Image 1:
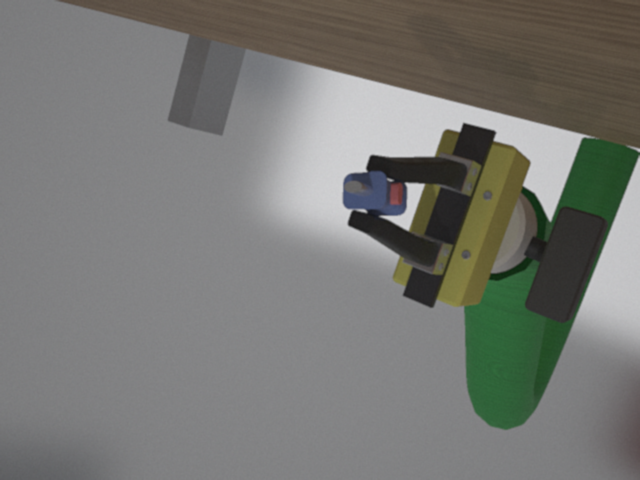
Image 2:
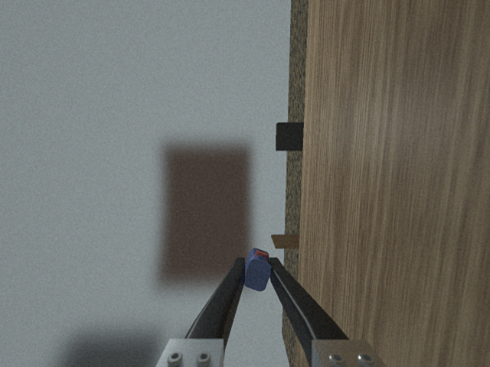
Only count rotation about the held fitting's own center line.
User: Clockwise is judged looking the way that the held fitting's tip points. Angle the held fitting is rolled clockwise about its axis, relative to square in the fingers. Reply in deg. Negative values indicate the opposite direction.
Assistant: +19

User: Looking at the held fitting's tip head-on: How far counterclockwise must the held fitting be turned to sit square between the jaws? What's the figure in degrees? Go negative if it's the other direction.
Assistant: -19

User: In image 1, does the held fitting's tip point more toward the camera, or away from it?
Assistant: toward
